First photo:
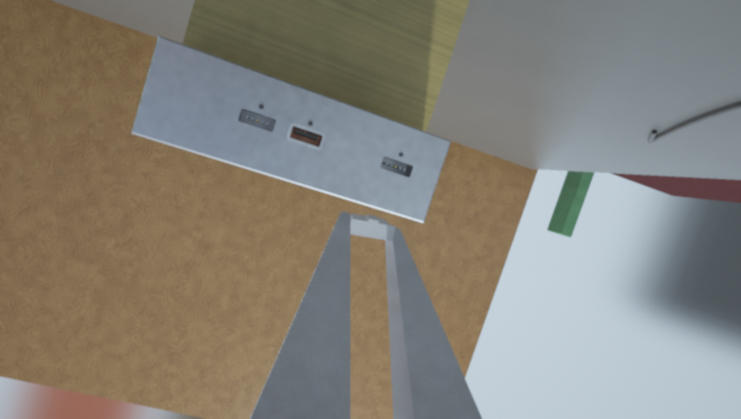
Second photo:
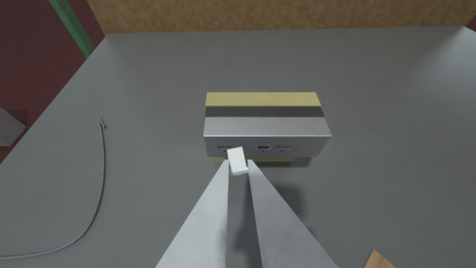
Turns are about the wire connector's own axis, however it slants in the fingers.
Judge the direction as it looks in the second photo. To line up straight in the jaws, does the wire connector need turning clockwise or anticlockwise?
Clockwise

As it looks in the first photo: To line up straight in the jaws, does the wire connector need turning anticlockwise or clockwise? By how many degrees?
7.7° clockwise
